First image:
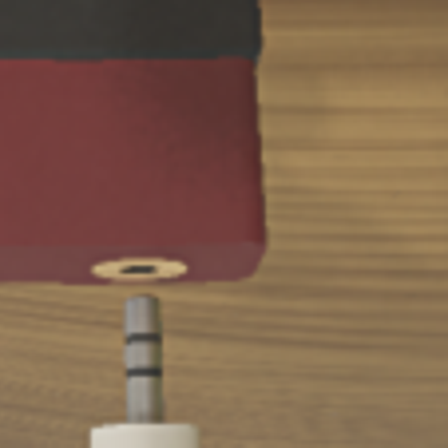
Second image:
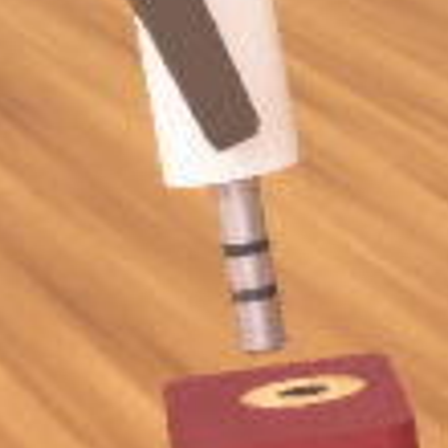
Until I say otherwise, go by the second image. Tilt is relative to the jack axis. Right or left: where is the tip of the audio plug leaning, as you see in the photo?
right
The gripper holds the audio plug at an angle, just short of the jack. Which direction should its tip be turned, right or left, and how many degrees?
Left, 2 degrees
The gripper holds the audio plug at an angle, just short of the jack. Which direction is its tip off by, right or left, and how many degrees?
Right, 2 degrees
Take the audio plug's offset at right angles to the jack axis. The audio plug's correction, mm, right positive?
2 mm
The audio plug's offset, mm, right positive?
-2 mm
